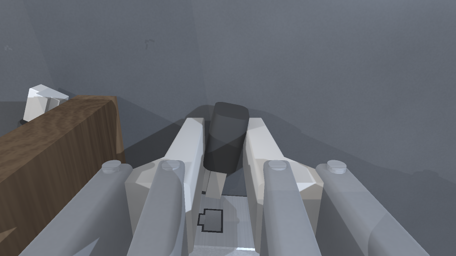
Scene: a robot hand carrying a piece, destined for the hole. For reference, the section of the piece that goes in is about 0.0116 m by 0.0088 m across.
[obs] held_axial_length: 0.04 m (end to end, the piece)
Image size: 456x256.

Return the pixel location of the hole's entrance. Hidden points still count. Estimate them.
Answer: (212, 220)

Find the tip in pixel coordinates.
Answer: (213, 189)

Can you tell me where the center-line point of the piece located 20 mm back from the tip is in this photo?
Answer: (221, 153)

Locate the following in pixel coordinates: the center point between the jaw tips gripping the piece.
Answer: (224, 142)

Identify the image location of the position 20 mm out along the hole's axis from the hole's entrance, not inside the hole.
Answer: (215, 182)

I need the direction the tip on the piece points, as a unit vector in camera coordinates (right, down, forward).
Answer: [-0.20, 0.86, 0.46]

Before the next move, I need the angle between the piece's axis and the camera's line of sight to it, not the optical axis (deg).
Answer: 48

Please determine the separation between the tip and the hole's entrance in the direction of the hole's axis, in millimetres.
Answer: 10.1

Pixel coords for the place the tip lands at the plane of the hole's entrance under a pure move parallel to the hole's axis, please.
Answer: (212, 206)

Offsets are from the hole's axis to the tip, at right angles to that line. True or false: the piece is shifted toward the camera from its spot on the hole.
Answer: False

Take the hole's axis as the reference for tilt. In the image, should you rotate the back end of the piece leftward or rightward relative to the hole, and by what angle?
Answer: Leftward, 7°

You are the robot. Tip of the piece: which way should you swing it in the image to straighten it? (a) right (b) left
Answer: a

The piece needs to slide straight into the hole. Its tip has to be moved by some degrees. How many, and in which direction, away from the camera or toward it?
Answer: 5 degrees, toward the camera.

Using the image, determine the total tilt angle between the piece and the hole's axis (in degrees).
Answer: 9
